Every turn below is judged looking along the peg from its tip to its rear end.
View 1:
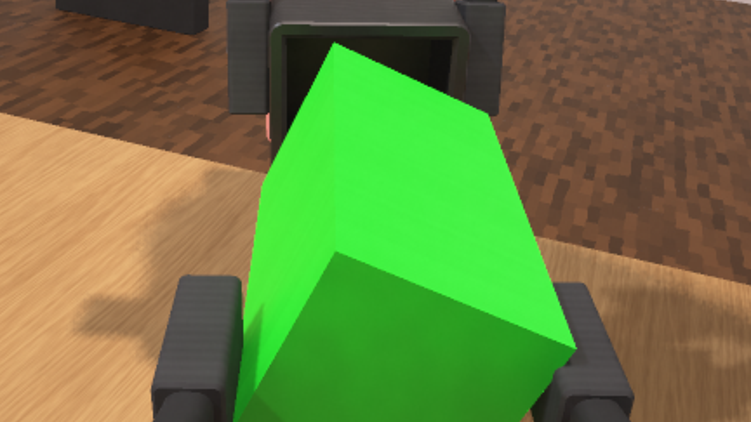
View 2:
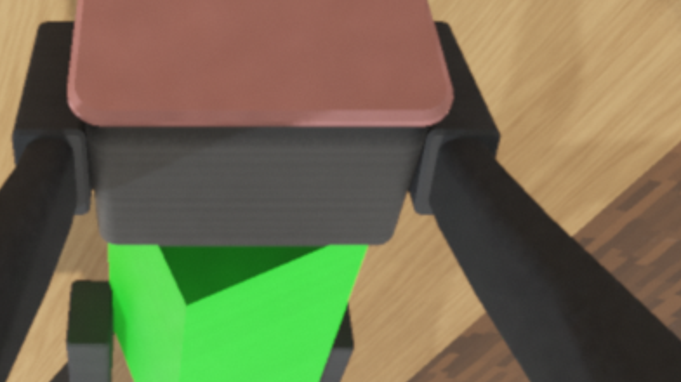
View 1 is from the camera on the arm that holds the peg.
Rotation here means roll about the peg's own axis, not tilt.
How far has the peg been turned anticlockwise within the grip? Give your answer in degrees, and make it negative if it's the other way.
+24
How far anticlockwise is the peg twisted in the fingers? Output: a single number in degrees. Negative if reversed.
+24
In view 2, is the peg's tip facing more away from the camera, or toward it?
Toward
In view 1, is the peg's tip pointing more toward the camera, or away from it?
Away
